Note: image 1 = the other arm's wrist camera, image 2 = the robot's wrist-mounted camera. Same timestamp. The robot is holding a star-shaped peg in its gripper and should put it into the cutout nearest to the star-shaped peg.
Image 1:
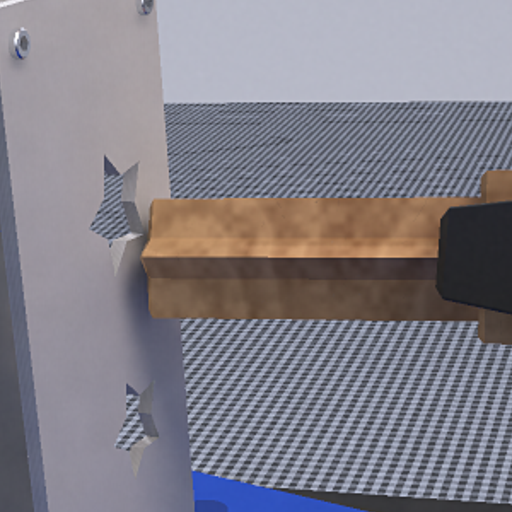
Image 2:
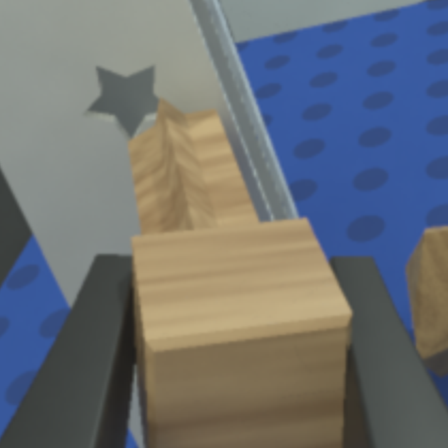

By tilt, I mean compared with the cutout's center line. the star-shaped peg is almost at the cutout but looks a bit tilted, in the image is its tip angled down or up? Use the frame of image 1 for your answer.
its tip is angled down.
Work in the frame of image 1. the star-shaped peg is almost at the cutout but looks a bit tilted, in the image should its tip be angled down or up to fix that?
its tip should be angled up.
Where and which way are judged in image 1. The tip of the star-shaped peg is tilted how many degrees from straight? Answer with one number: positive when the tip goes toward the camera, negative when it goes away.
+11°
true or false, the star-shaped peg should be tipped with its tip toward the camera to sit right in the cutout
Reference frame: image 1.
false
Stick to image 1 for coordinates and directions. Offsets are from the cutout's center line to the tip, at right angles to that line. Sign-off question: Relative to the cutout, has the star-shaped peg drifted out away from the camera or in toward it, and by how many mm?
Out away from the camera, 10.1 mm
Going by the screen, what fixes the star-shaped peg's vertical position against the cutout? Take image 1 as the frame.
Bring it higher
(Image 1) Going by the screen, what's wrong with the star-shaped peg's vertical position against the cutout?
It's low
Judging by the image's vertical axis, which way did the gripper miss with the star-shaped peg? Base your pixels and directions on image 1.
Down
